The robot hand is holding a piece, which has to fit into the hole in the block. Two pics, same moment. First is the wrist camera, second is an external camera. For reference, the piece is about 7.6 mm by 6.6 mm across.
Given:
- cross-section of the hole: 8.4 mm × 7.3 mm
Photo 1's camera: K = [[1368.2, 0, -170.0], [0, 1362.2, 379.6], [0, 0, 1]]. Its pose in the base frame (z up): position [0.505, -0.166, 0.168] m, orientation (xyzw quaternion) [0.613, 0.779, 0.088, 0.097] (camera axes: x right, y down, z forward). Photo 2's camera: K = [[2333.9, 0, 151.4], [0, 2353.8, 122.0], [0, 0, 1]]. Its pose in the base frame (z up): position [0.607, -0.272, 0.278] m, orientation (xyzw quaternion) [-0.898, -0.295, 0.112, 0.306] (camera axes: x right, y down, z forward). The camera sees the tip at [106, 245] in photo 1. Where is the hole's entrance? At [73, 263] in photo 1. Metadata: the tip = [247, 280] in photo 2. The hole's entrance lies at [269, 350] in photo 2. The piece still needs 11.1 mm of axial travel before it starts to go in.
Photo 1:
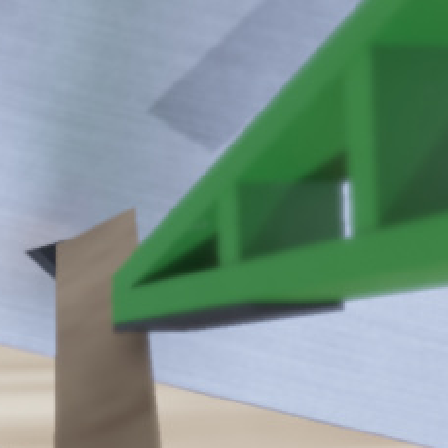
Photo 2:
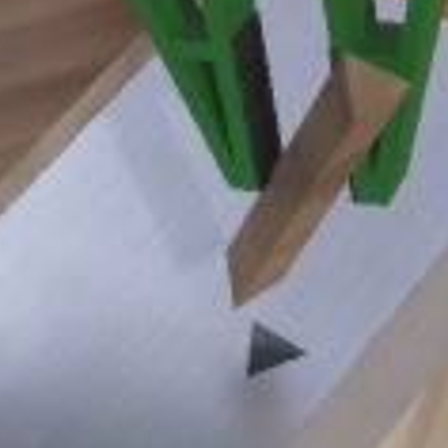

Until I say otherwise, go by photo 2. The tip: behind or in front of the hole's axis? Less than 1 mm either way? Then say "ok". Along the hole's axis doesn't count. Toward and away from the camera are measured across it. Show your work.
Photo 2: tip at [247, 280], hole at [269, 350]
Photo 1: tip at [106, 245], hole at [73, 263]
Let g be the gap along the axis, d the offset away from photo 2's camera, and s the offset to the right in photo 2
s ≈ -2.8 mm
In photo 2 it looks 8.1 mm out along the axis: 0.54 g + 0.84 d + 0.01 s = 8.1
In photo 1 it looks 3.2 mm across the axis (right is positive): 0.96 d - 0.29 s = 3.2
Solving: g = 11.2 mm, d = 2.5 mm
So: behind
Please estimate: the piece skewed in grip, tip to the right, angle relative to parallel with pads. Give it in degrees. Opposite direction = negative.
-32
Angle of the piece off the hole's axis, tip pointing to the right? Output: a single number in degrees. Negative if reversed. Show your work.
Tip at [247, 280]
50 mm back along its center line: [364, 93]
If it were straight, that would be at [253, 0]
The difference has a component of 113.1 px to the right
At about 9.96 px/mm, that's 113.1 / 9.96 = 11.4 mm
Its rear end leans asin(11.4 / 50) = 13° that way, so its tip points to the left
So: -13
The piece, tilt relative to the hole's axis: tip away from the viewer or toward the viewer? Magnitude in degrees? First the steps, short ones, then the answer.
Tip at [247, 280]
50 mm back along its center line: [364, 93]
If it were straight, that would be at [253, 0]
The difference has a component of 75.0 px toward the viewer
At about 7.69 px/mm, that's 75.0 / 7.69 = 9.8 mm
Its rear end leans asin(9.8 / 50) = 11° that way, so its tip points away from the viewer
So: 11° away
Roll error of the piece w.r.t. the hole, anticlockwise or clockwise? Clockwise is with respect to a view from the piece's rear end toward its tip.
anticlockwise
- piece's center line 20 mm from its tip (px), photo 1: [113, 360]
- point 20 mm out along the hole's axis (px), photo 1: [104, 305]
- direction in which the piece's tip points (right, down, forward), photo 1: [0.14, -0.52, 0.84]
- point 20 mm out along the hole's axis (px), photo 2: [272, 255]
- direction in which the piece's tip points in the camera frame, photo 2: [-0.20, 0.43, 0.88]
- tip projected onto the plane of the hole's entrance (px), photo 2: [246, 331]
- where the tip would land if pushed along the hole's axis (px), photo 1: [89, 227]
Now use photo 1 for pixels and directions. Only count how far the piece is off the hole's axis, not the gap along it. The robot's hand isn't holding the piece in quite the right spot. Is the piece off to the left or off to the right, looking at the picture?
It's off to the right.
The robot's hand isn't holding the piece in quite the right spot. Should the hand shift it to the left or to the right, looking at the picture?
It should shift it to the left.
